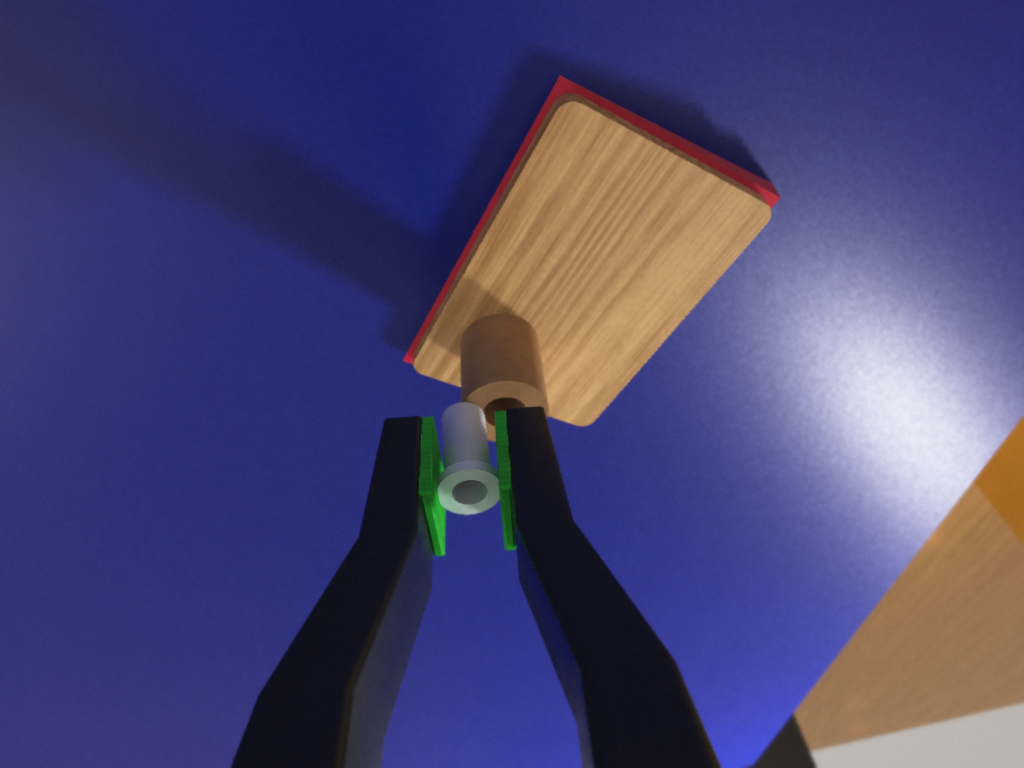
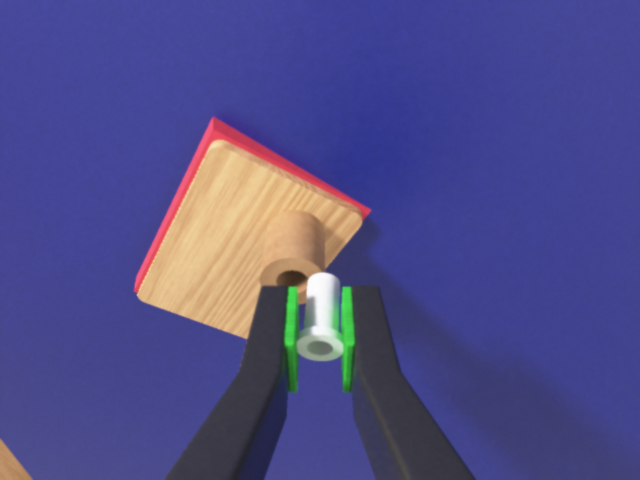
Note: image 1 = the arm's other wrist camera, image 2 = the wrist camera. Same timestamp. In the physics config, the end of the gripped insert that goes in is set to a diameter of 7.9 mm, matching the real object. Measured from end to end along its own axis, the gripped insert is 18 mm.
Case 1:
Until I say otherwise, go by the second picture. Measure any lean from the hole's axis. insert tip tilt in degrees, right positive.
3
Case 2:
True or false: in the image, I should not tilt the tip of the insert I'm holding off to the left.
False
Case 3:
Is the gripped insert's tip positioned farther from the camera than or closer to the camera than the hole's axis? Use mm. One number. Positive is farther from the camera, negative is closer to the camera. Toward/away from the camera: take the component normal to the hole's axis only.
-0.4
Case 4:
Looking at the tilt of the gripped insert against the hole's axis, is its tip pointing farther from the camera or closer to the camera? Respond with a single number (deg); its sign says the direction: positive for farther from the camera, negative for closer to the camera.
-6
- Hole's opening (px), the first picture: [505, 412]
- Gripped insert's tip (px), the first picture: [463, 418]
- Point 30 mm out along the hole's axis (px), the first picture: [516, 554]
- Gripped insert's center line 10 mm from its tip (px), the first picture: [466, 456]
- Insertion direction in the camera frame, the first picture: [-0.06, -0.69, 0.72]
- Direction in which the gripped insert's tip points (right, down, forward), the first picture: [-0.12, -0.61, 0.78]
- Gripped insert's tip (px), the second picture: [324, 283]
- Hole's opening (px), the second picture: [292, 282]
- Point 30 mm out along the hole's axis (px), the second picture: [285, 389]
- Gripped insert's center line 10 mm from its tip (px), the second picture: [321, 316]
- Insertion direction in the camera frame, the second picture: [0.00, -0.63, 0.77]
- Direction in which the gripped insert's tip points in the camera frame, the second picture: [0.06, -0.70, 0.71]
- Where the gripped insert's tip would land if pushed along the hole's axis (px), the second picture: [324, 282]
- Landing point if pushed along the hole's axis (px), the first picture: [463, 416]
